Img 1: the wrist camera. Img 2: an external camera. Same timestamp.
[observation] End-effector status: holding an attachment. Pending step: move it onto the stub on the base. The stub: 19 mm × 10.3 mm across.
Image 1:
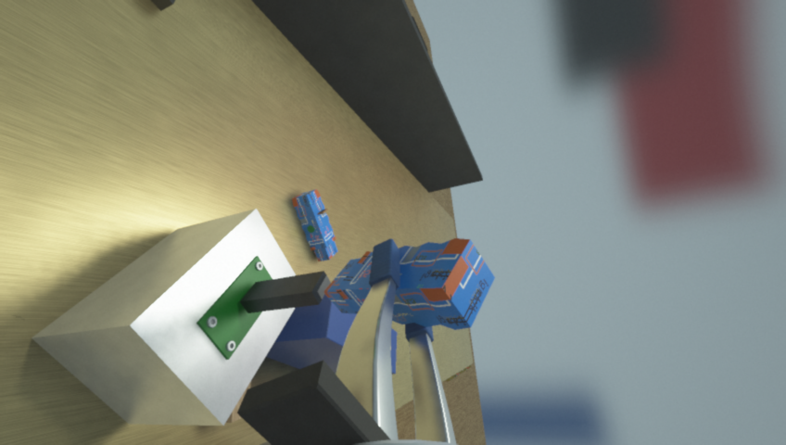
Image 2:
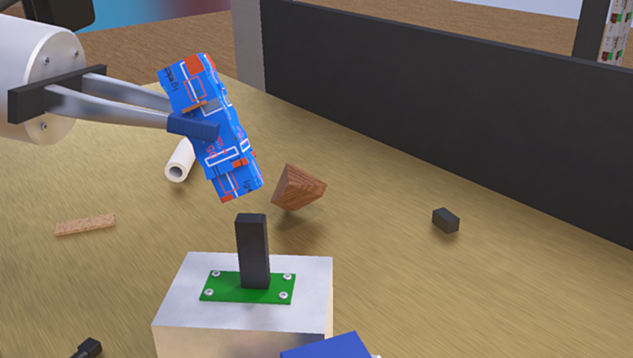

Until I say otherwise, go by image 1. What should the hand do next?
Swing the attachment's rear end 3° toward the top of the picture and 28° further from the camera, pivoting on its leading end. Roll it 3° clockwise, as seen from its rear end. Shift the attachment 1.1 mm toward the top of the picture and 2.4 mm further from the camera. Then slide it straight on.
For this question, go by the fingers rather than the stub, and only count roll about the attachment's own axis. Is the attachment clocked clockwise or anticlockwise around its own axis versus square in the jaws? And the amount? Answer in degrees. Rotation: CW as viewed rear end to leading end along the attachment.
anticlockwise, 2°
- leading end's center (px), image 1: [347, 285]
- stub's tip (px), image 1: [324, 286]
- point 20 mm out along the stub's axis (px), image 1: [353, 282]
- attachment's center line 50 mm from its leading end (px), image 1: [405, 284]
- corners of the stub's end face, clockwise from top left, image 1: [326, 274], [330, 282], [322, 299], [317, 291]
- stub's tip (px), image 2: [250, 215]
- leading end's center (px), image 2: [244, 192]
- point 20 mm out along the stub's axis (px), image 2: [247, 188]
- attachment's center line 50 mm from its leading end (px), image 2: [209, 119]
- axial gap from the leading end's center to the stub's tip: 16.8 mm
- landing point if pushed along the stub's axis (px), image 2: [246, 215]
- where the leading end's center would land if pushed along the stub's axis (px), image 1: [322, 289]
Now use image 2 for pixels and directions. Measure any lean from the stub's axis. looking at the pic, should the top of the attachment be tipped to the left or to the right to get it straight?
right
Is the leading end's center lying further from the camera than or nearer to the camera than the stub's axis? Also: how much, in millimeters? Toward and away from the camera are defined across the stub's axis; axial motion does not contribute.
further, 1.2 mm
